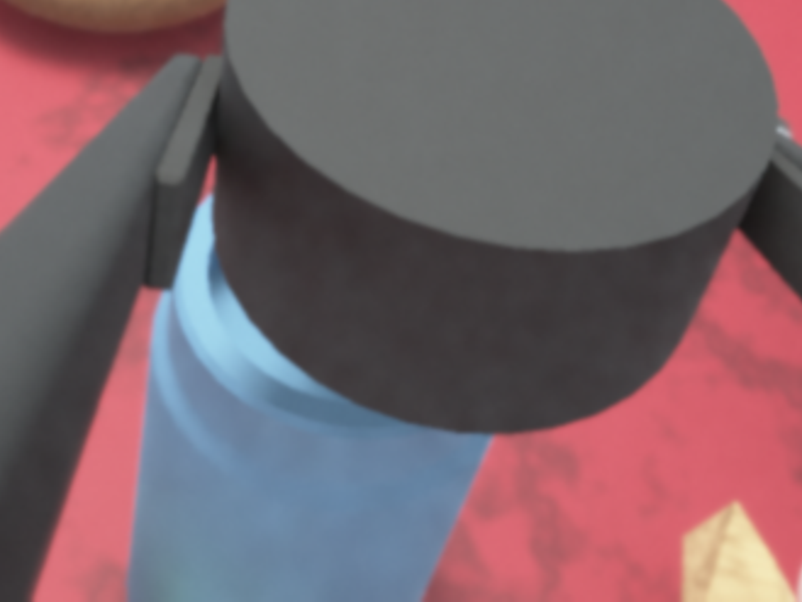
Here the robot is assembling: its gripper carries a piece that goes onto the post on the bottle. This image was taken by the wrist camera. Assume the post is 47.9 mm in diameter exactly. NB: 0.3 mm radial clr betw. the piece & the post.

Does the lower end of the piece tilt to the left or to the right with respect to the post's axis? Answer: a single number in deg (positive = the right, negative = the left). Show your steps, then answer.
Lower end at (458, 217)
20 mm back along its center line: (494, 79)
If it were straight, that would be at (503, 83)
The difference has a component of 9.9 px to the left
At about 10.14 px/mm, that's 9.9 / 10.14 = 1.0 mm
Its upper end leans asin(1.0 / 20) = 3° that way, so its lower end points to the right
=> 3
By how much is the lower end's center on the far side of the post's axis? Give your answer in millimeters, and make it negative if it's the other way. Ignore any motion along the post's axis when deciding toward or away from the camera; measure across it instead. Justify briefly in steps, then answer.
Lower end at (458, 217), post at (353, 274)
Gap along the axis ≈ 31.4 mm
Pushed straight on, it lands at (402, 381)
Its miss has a component of 87.9 px nearer to the camera
Scale that way ≈ 6.29 px/mm
Offset = 87.9 / 6.29 = 14.0 mm
=> -14.0
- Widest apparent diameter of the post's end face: 339 px
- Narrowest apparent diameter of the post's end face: 270 px
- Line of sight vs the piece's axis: 44°
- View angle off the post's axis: 39°
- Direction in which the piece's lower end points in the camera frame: [-0.17, 0.78, 0.60]
